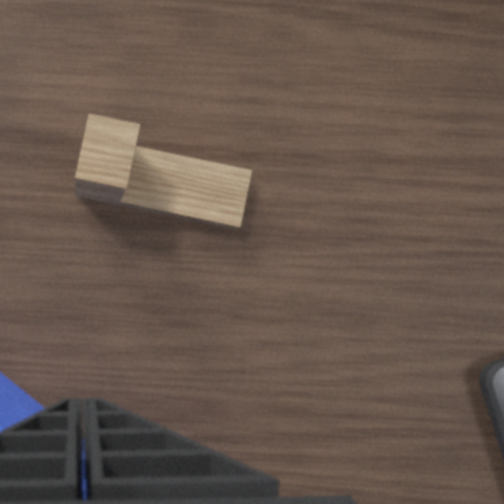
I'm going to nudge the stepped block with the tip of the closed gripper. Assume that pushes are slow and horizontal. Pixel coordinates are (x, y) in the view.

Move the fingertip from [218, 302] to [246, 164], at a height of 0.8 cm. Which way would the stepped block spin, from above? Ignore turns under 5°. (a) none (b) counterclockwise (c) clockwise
b
